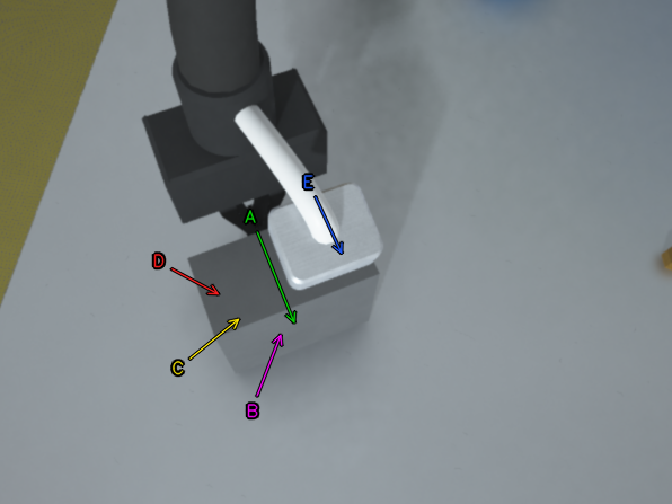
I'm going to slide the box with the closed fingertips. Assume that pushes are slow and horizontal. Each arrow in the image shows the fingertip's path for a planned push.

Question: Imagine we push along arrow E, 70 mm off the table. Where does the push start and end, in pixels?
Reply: From (315, 196) to (341, 252)

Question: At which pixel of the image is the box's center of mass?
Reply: (286, 292)

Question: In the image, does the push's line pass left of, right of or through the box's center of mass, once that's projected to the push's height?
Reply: Right of it

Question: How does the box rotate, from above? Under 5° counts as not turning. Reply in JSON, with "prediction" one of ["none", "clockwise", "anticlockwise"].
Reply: {"prediction": "clockwise"}
